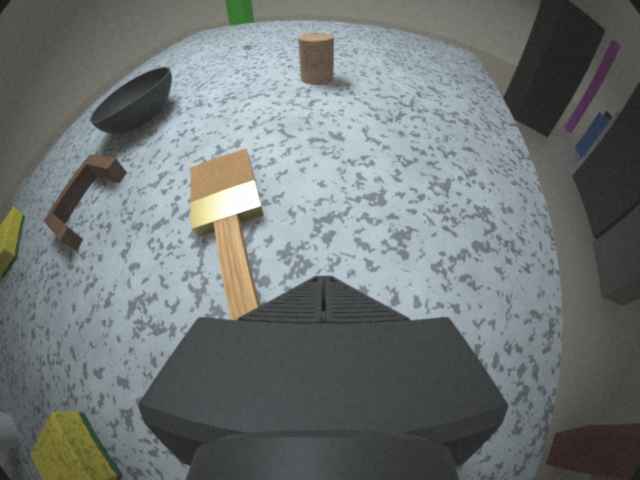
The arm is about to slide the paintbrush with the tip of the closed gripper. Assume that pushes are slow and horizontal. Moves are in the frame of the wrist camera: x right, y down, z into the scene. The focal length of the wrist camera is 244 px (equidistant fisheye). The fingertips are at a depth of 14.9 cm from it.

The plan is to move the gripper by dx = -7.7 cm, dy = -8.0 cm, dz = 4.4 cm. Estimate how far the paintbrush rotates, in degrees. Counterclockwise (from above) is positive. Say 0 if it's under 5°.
25

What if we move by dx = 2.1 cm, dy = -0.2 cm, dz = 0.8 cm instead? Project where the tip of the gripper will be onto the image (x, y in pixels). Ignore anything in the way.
[355, 276]

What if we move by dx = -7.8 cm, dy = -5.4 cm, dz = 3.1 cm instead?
[223, 204]

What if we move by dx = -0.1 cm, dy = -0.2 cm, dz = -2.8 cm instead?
[321, 287]

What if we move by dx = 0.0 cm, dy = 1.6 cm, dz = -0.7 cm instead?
[323, 310]
